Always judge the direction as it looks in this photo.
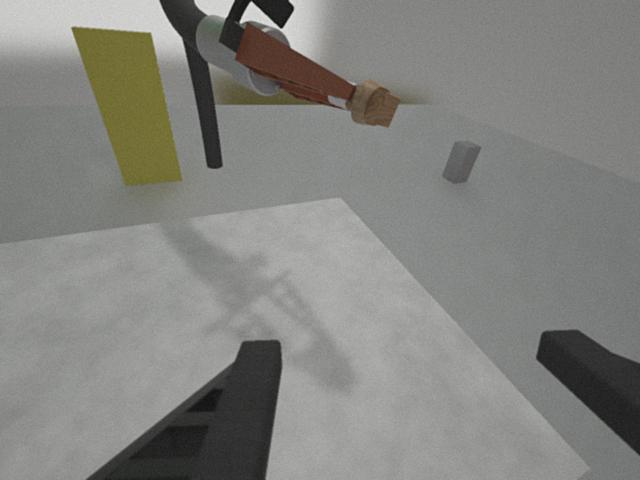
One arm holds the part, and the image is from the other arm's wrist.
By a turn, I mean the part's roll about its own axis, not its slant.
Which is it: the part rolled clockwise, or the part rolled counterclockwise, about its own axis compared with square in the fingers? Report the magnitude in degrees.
11 degrees counterclockwise

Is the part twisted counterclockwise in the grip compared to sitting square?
yes
